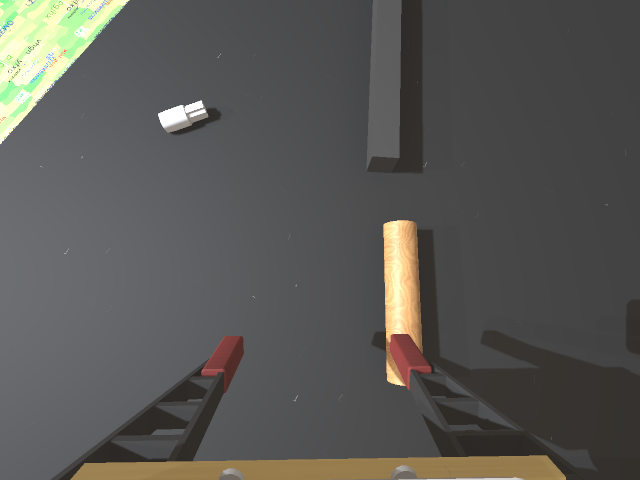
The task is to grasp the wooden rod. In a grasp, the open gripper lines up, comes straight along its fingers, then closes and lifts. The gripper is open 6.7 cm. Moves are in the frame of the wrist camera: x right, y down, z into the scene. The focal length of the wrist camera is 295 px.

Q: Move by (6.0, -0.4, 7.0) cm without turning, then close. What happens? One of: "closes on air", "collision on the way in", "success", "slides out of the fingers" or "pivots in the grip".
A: success

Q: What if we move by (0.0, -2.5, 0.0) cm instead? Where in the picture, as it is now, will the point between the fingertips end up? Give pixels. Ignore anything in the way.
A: (317, 290)

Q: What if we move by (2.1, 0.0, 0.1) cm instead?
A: (361, 343)

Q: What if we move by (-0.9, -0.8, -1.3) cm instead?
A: (295, 336)

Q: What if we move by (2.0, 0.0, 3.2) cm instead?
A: (353, 324)
